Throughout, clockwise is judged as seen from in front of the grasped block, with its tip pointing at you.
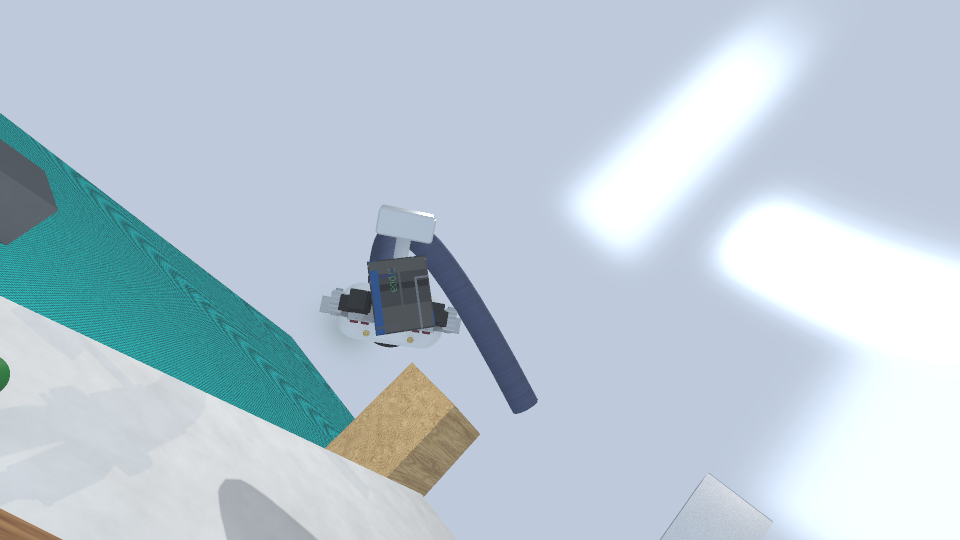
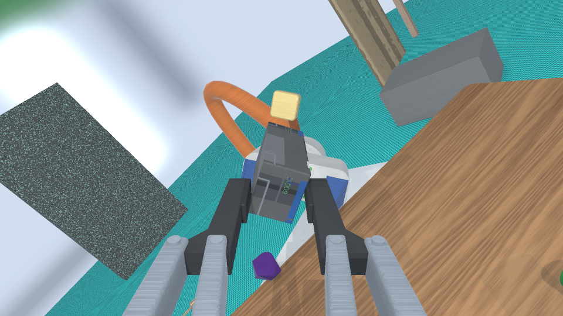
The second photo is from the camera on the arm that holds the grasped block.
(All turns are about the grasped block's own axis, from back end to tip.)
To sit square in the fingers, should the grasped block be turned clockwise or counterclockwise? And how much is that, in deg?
Clockwise, 18 degrees
